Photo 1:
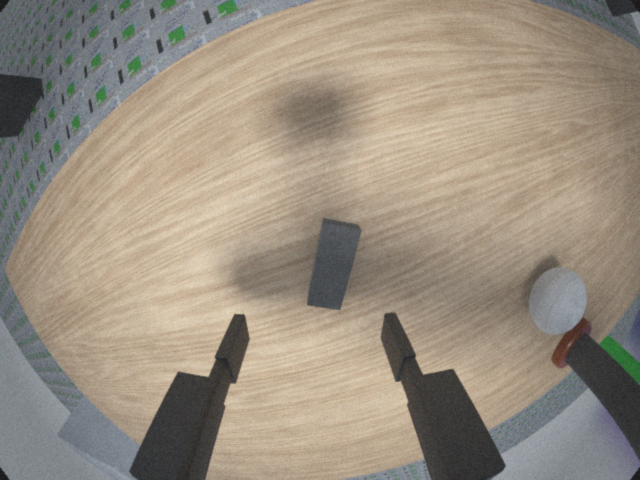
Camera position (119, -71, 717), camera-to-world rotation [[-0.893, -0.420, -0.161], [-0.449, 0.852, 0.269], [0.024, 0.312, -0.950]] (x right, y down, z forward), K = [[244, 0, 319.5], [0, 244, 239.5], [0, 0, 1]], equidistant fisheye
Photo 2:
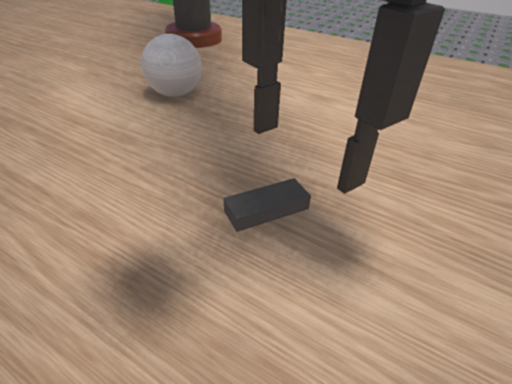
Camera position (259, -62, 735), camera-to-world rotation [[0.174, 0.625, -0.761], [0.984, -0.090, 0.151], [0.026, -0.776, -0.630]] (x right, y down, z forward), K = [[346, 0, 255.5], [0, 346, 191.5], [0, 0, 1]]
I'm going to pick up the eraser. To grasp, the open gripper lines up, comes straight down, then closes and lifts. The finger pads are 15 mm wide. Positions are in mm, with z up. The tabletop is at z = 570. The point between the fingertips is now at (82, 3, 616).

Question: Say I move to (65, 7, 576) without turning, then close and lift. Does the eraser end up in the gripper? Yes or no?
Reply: Yes

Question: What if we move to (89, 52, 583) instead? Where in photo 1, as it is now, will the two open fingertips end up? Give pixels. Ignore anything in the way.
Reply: (229, 340) and (325, 343)

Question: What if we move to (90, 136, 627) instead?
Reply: (196, 428) and (278, 440)
